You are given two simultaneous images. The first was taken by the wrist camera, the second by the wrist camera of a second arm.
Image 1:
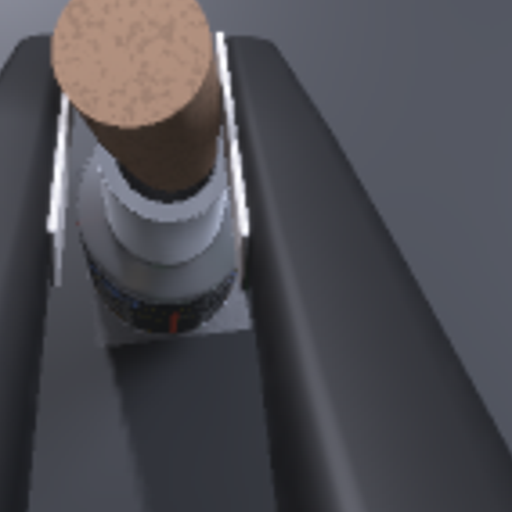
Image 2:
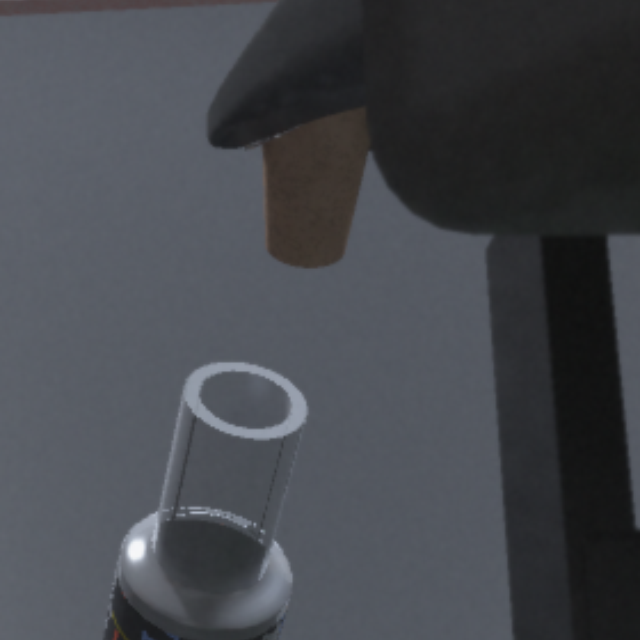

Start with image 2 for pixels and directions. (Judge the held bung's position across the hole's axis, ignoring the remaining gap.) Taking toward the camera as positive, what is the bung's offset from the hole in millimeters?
8 mm
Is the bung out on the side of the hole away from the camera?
No
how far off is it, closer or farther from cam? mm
closer, 8 mm
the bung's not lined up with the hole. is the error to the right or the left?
to the right
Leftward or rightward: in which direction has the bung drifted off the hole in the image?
Rightward
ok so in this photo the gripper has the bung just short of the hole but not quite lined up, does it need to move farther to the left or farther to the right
farther to the left
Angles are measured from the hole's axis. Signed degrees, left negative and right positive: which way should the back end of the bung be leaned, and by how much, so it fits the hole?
+7.0°
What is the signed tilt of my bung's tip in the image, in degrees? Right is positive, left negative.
7.0°
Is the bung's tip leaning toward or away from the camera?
It's leaning away from the camera.
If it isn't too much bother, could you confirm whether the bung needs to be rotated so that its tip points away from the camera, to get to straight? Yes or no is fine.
No
